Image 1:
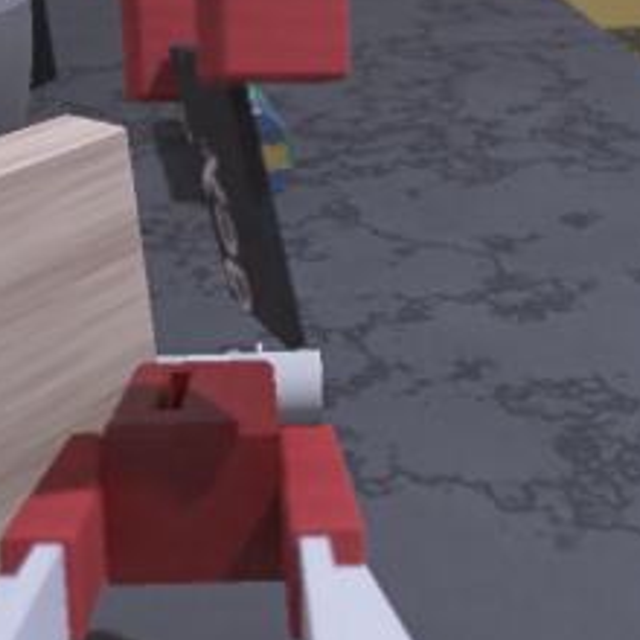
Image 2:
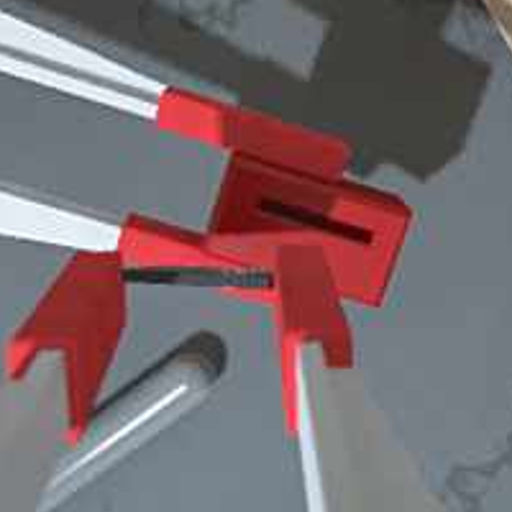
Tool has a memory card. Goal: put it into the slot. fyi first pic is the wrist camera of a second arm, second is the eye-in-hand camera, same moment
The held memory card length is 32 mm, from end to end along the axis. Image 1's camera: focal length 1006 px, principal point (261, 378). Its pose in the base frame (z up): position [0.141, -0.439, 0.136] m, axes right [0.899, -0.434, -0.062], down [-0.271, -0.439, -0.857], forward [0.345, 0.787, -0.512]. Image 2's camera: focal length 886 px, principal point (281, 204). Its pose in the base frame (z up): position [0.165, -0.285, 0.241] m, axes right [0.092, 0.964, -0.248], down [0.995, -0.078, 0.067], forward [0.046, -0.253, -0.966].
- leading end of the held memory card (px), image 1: (265, 318)
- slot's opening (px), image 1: (174, 386)
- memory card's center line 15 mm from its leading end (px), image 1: (236, 199)
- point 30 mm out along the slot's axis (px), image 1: (163, 164)
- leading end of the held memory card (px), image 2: (226, 273)
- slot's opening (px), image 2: (316, 221)
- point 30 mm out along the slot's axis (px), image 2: (329, 261)
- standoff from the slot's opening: 11.6 mm
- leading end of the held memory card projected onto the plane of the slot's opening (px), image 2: (227, 257)
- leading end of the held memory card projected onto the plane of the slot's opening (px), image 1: (268, 411)
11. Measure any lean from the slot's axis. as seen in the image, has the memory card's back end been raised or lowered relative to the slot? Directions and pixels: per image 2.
it's been raised.
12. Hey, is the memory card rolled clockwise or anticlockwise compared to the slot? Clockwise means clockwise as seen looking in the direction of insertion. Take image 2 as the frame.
anticlockwise
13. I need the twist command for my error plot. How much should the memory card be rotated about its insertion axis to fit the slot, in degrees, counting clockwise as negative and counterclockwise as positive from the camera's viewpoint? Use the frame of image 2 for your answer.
-16°
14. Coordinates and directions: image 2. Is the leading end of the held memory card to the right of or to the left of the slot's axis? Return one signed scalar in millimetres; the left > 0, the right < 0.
18.2
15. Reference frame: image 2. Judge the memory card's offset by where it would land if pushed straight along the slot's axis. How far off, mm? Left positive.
18.2 mm
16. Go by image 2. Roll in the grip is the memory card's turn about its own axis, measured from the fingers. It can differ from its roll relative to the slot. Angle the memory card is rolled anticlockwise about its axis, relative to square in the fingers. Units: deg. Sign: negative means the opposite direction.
-5
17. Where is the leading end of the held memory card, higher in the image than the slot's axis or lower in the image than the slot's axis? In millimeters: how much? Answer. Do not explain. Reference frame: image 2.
7.4 mm lower
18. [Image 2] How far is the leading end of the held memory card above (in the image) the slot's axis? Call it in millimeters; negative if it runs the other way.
-7.4
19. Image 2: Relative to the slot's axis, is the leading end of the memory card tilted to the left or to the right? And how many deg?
8° right
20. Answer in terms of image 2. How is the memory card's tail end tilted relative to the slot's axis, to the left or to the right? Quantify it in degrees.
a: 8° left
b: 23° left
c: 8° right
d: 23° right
a
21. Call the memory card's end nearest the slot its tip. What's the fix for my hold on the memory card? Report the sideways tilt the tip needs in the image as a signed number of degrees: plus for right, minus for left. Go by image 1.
-12°
